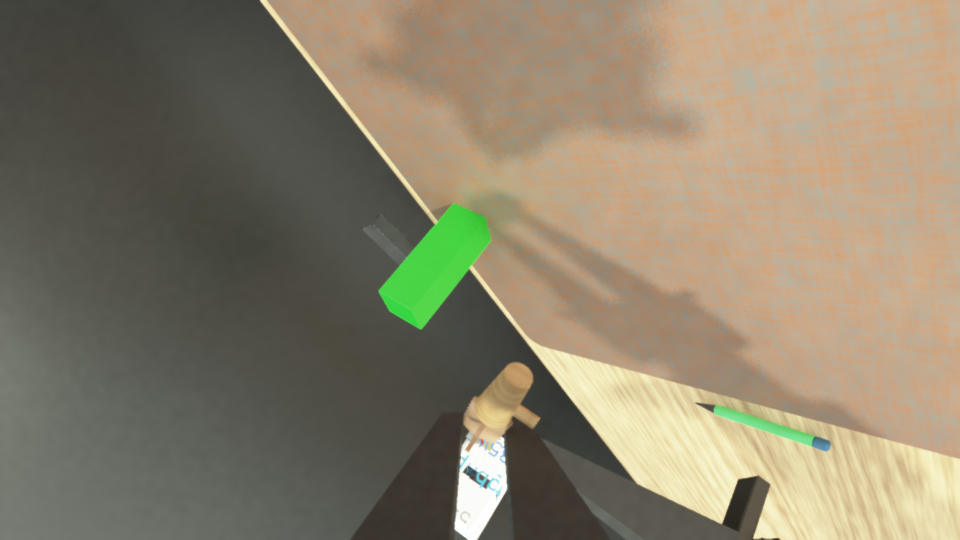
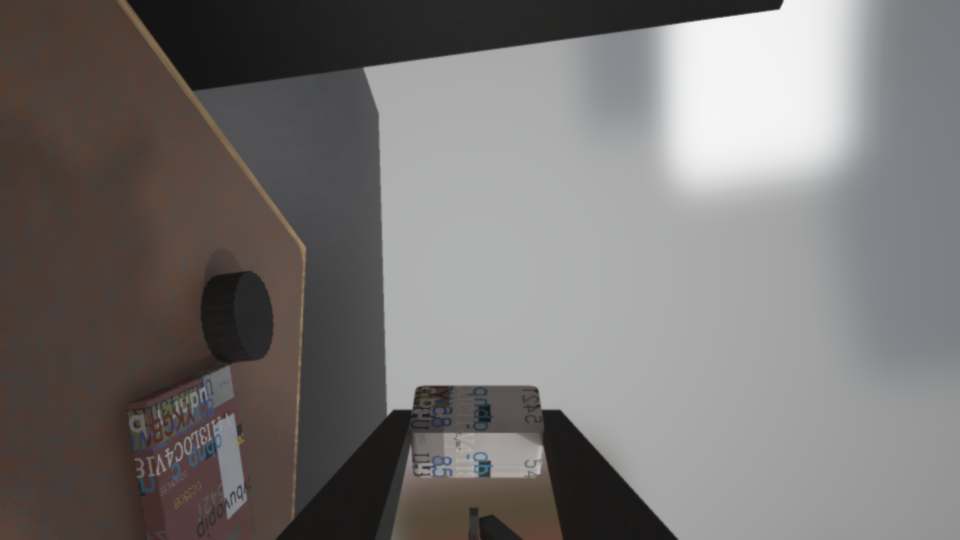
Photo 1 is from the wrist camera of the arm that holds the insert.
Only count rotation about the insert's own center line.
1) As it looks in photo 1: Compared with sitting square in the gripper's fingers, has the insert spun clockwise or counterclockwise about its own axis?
clockwise
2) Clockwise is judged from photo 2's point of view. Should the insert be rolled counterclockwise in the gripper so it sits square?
no
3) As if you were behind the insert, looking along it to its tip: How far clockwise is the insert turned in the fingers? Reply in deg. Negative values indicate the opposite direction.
31
